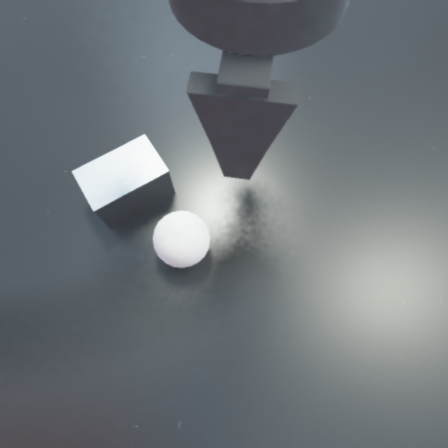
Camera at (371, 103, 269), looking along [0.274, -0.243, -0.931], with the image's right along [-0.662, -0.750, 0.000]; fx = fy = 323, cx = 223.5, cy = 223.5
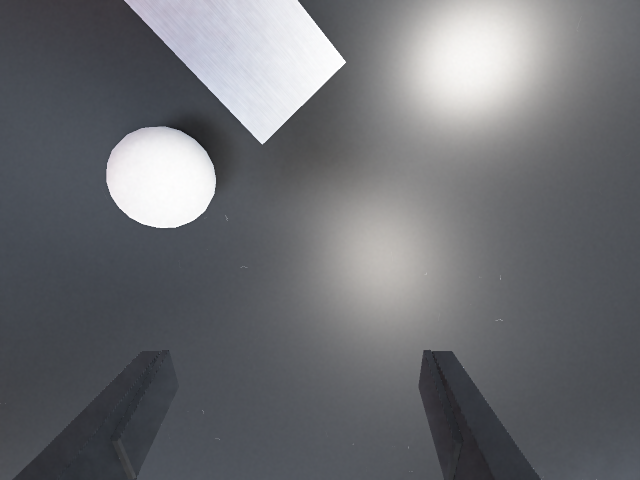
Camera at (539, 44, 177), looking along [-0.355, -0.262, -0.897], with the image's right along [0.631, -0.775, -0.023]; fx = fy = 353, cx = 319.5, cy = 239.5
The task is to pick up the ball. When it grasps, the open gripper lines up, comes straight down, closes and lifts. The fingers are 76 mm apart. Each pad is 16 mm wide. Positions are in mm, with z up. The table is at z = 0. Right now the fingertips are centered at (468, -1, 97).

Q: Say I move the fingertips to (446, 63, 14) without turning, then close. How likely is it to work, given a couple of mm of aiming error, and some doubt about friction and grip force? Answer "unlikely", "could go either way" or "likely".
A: likely

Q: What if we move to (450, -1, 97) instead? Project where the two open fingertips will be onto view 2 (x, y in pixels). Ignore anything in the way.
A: (147, 399) and (378, 400)

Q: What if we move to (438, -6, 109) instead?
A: (126, 457) and (368, 460)

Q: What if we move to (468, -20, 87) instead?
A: (234, 371) and (452, 371)

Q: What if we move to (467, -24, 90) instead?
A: (238, 386) and (458, 386)

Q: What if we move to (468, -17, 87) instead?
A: (225, 368) and (445, 368)

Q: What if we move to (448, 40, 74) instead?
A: (72, 296) and (282, 294)

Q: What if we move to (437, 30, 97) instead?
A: (41, 376) and (277, 377)
